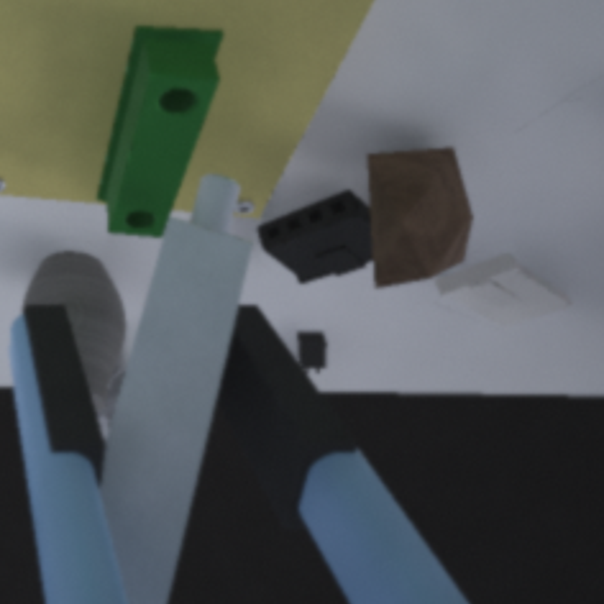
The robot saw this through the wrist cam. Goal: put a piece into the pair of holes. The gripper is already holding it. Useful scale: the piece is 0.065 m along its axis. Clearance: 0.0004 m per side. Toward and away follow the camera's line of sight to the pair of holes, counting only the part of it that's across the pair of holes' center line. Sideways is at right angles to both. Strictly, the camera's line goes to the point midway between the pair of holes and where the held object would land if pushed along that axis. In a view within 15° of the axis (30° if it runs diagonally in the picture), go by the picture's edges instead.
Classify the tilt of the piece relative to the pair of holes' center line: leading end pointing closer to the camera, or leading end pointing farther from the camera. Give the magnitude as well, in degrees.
closer, 20.2°

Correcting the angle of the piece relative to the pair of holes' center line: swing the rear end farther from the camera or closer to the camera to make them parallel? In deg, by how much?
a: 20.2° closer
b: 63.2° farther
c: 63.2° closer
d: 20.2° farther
a

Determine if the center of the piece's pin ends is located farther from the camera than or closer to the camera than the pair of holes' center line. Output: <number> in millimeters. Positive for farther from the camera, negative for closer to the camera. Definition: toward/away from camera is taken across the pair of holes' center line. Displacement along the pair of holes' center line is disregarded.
-2

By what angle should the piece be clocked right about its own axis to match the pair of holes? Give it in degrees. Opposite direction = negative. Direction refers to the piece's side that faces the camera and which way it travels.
7.8

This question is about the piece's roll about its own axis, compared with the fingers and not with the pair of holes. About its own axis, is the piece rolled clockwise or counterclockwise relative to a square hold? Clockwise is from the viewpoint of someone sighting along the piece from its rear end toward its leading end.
counterclockwise

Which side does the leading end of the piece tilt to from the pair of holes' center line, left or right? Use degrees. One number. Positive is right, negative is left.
22.9

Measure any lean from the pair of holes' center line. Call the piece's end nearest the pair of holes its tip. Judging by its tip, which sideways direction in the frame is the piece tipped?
Right
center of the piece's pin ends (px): (209, 209)
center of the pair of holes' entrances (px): (156, 167)
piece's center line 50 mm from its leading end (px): (136, 482)
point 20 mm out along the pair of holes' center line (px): (168, 247)
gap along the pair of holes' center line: 13 mm
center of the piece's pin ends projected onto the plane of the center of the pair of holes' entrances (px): (198, 157)
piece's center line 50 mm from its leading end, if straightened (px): (270, 504)
